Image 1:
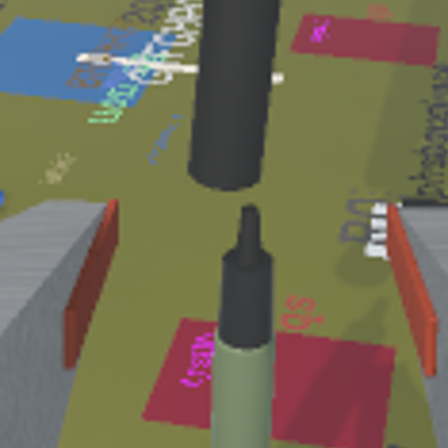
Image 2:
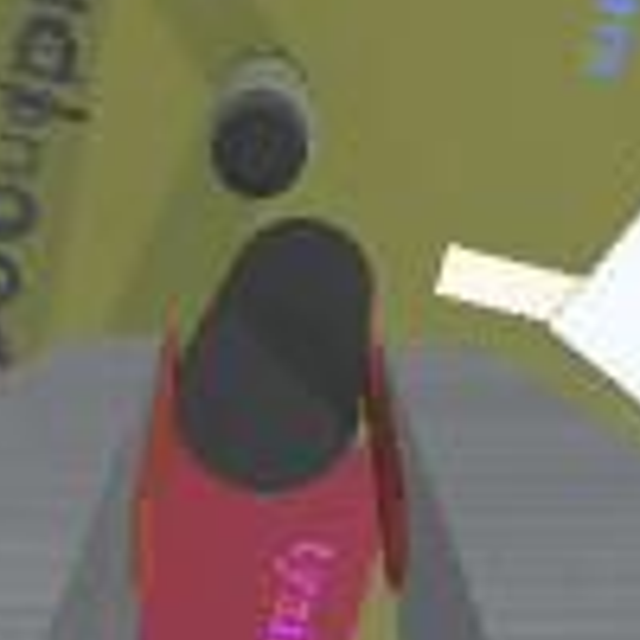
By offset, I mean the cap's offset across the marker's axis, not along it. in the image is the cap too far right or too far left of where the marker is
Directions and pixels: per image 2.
too far right
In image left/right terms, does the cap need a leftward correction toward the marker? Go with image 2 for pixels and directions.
Yes
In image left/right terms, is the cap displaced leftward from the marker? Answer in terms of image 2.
No
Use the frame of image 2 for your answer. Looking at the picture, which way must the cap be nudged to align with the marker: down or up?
Up
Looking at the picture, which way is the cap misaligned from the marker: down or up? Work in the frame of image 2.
Down
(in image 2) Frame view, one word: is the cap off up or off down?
down
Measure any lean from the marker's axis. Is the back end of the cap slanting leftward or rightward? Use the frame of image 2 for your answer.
It slants leftward.
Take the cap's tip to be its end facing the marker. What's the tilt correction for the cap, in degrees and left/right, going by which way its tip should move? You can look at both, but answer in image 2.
4° left
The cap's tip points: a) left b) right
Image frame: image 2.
b
